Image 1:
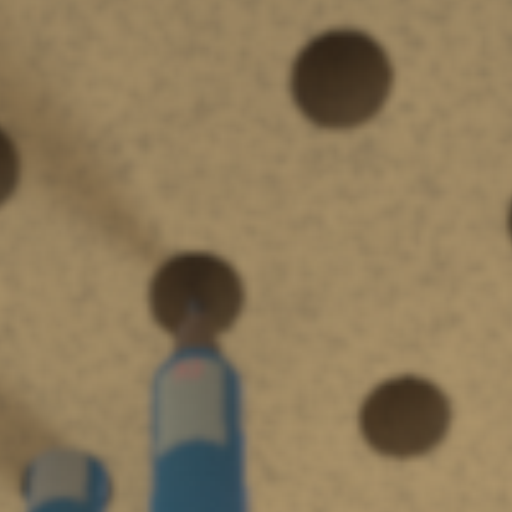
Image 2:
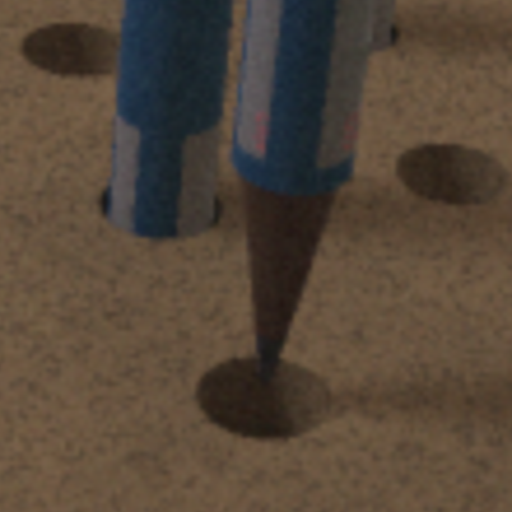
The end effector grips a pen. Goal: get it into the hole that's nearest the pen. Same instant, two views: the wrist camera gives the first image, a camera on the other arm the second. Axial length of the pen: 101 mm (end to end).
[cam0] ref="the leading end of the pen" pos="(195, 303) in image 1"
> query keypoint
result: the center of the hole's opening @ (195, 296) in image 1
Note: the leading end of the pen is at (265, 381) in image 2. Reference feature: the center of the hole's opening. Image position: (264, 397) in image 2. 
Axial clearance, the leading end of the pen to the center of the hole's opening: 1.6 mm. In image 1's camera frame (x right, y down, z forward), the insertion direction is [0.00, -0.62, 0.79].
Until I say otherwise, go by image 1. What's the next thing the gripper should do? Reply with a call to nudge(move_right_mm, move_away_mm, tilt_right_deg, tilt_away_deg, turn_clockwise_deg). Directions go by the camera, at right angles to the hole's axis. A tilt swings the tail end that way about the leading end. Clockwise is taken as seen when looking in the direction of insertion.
nudge(0.0, 0.0, 0, 0, 0)
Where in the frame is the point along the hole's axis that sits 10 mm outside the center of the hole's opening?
(196, 336)
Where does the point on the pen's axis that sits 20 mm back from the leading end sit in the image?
(197, 386)
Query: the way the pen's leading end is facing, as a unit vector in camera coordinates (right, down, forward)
[0.01, -0.61, 0.79]
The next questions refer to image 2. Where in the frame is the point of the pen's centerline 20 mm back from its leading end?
(291, 168)
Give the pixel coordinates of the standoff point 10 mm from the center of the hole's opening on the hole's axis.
(276, 294)
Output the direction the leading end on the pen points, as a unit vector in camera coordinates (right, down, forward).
[-0.14, 0.86, 0.49]
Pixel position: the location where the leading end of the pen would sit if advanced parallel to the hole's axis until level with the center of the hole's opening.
(263, 396)
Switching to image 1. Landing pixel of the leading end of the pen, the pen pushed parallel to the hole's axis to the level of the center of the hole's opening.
(195, 297)
